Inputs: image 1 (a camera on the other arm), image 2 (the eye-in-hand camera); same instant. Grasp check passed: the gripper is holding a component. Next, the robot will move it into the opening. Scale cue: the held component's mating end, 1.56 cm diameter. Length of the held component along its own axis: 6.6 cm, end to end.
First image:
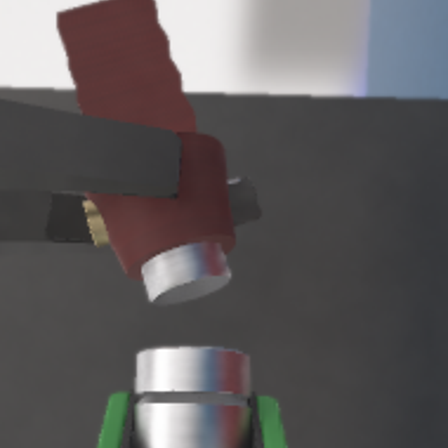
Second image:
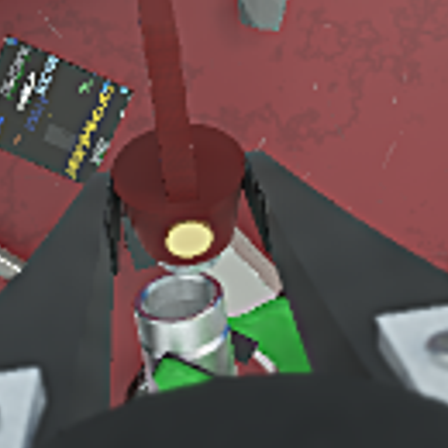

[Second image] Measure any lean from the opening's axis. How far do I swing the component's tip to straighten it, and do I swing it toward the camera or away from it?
18°, toward the camera
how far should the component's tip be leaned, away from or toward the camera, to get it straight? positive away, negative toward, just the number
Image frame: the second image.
-18°
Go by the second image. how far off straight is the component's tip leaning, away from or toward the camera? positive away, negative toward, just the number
+18°
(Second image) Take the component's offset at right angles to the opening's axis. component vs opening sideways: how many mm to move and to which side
4 mm, left
